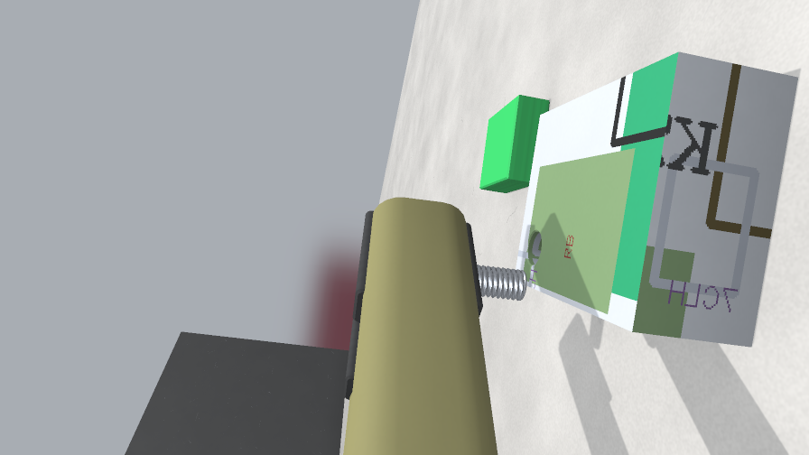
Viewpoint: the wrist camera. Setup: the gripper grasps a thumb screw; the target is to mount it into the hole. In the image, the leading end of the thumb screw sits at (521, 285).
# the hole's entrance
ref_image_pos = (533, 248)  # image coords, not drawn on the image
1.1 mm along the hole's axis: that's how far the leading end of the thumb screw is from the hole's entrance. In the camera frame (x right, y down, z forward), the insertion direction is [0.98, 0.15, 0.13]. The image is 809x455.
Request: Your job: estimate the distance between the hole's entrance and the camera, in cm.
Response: 12.5 cm

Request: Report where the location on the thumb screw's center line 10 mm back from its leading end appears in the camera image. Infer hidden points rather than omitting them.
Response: (482, 280)

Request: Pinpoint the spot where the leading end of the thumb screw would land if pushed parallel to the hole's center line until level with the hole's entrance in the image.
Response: (525, 285)

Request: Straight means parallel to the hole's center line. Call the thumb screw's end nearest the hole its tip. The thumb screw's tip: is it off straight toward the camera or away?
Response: Toward, by 3.2°.

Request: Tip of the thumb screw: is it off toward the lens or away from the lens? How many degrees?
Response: Toward the lens, 3.2°

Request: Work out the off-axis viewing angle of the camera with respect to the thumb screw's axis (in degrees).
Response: 71.3°

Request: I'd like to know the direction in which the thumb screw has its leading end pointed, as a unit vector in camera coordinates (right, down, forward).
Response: [0.99, 0.12, 0.08]

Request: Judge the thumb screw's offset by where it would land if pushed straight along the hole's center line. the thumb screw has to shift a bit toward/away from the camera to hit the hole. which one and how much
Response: toward, 2 mm

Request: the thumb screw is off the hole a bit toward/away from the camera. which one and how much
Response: away, 2 mm

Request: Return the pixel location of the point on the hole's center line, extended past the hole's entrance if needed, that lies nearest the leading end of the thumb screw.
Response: (529, 247)
